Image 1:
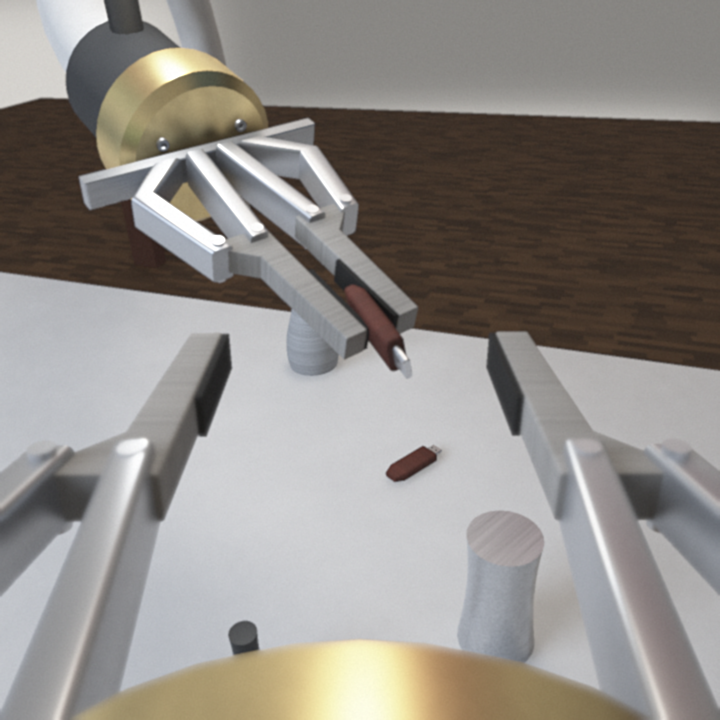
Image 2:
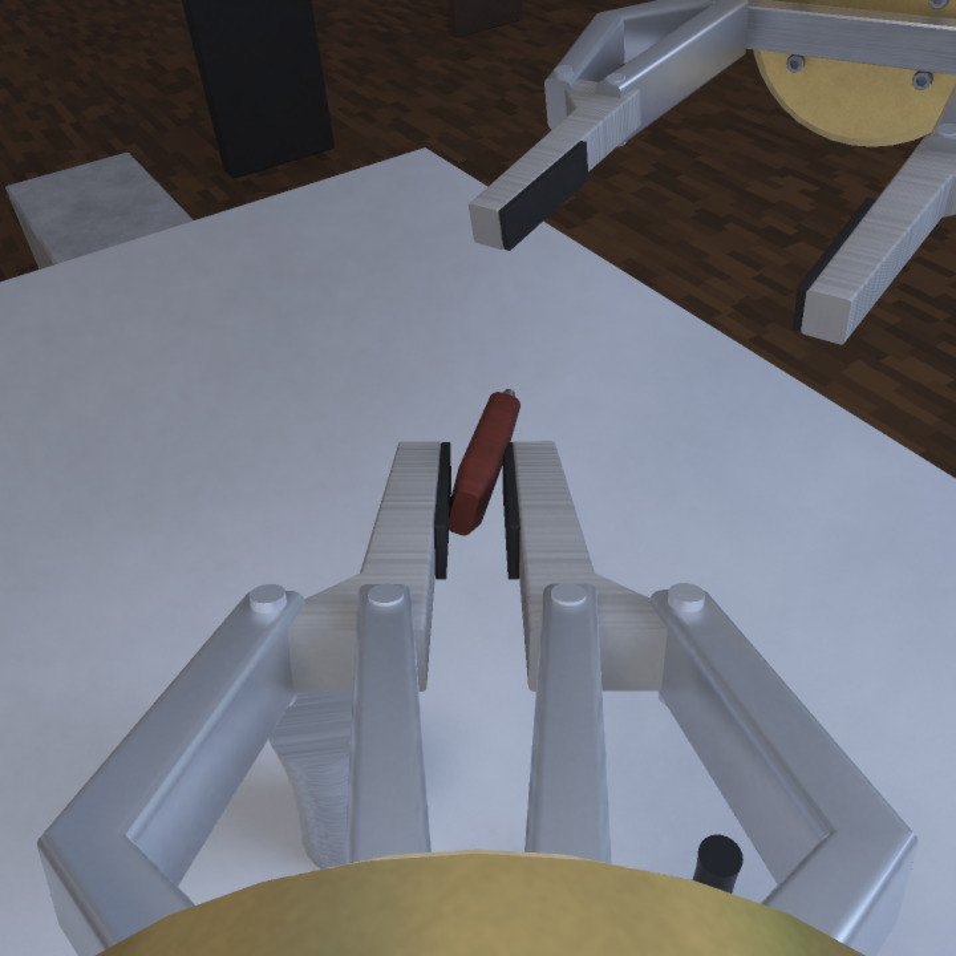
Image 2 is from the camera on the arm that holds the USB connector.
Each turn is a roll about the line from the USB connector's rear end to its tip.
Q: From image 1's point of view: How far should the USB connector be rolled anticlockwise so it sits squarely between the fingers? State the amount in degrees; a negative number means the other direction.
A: -13
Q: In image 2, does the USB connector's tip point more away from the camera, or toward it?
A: Away
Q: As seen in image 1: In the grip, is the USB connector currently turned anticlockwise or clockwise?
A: Anticlockwise
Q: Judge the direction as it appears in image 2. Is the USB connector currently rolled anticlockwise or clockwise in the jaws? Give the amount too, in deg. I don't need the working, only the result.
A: 13° clockwise
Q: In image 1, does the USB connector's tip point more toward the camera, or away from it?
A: Toward
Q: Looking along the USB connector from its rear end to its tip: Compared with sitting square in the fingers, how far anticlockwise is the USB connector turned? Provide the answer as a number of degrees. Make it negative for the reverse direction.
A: -13
